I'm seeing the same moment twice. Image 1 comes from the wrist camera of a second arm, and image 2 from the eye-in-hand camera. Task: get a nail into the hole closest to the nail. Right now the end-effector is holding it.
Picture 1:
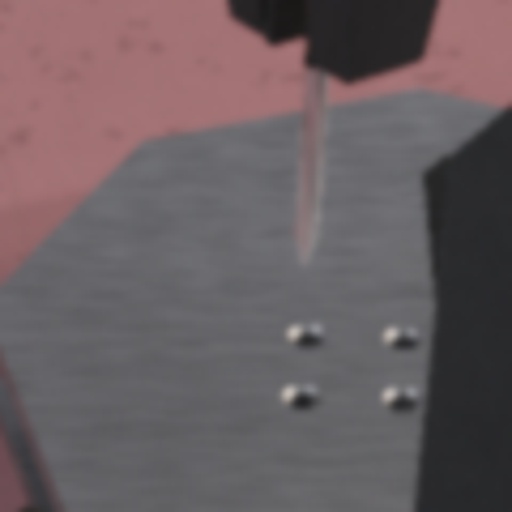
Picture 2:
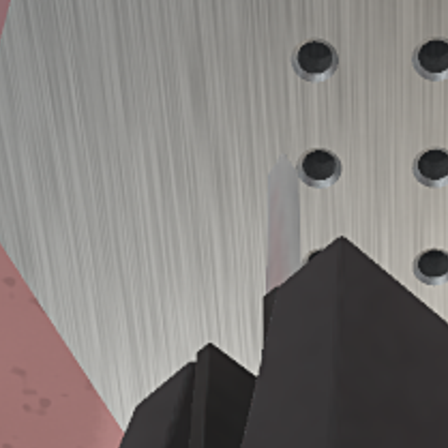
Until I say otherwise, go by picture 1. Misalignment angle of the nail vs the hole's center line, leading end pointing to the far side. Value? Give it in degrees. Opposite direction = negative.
-5
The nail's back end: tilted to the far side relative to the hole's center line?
yes
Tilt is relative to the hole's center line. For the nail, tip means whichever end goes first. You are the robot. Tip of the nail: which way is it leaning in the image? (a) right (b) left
b
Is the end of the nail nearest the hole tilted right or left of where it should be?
left
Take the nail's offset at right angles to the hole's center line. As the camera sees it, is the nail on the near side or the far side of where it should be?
the near side
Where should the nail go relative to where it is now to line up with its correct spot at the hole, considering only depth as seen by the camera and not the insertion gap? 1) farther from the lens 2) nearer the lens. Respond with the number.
1
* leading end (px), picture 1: (304, 265)
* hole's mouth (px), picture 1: (302, 397)
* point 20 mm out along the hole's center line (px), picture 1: (302, 273)
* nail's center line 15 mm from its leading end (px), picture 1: (311, 159)
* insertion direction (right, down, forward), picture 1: [-0.01, 0.83, 0.56]
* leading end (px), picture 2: (283, 155)
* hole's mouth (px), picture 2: (314, 60)
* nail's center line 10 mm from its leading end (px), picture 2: (283, 212)
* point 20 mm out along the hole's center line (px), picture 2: (300, 141)
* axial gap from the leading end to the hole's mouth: 22.4 mm
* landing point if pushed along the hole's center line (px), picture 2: (300, 62)
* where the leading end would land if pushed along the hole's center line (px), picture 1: (304, 404)
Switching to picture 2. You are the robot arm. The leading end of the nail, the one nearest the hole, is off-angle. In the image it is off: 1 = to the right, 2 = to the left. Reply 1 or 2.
2
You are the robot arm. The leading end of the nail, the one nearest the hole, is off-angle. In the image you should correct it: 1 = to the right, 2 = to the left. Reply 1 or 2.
1
